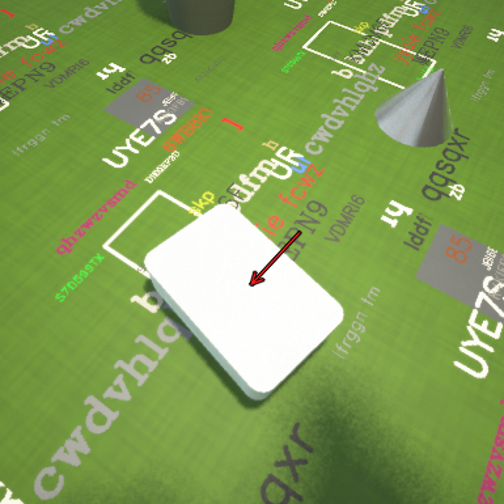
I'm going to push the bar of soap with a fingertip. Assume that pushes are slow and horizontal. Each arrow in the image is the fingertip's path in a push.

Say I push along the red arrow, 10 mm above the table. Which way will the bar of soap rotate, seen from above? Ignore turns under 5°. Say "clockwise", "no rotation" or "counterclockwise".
no rotation
